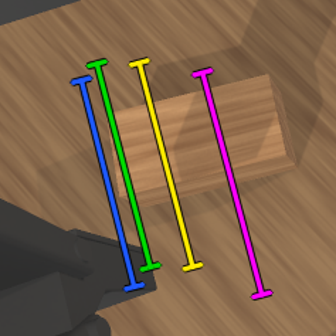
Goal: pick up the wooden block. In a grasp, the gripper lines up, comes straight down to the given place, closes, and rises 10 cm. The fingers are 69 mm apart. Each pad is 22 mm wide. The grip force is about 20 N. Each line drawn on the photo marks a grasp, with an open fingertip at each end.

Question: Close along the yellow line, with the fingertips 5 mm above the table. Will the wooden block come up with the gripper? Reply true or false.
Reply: true
